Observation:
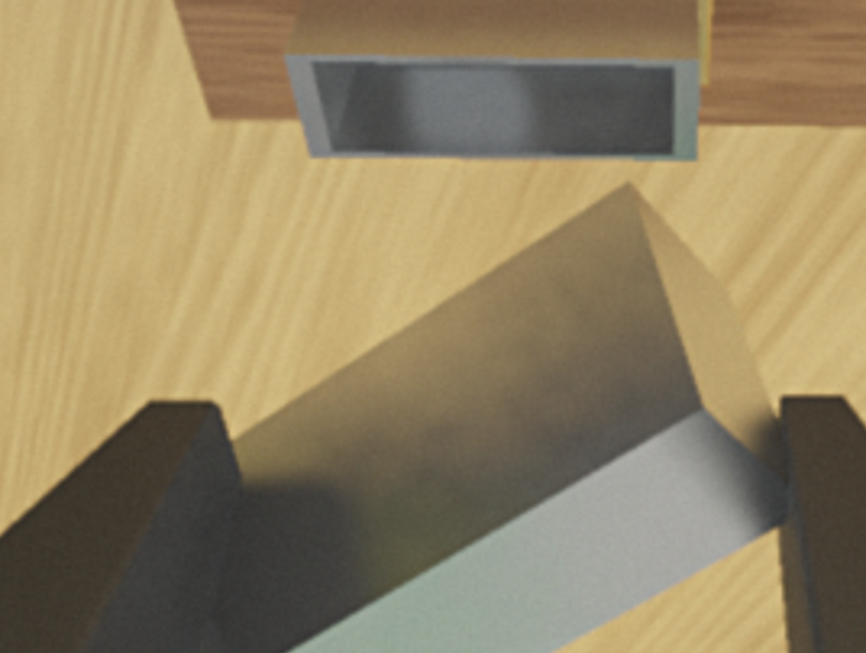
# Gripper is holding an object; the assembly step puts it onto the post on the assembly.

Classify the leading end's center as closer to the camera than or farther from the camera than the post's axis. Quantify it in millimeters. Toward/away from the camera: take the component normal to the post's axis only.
Farther, 0.7 mm

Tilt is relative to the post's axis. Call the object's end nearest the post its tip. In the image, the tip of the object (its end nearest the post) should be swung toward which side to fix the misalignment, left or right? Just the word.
right

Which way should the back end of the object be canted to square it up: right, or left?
It should be canted left.

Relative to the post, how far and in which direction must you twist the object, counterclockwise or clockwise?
Twist it 32° clockwise.

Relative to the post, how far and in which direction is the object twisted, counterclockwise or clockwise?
It's twisted 32° counterclockwise.

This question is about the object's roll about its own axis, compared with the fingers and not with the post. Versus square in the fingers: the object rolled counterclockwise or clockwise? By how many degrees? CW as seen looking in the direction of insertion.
Counterclockwise, 31°
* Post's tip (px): [499, 110]
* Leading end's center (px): [462, 376]
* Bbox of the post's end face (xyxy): [283, 54, 700, 161]
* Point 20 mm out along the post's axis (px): [486, 202]
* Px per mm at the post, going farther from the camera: 6.0
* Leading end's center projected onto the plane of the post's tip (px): [499, 114]
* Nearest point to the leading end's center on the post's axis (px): [461, 371]
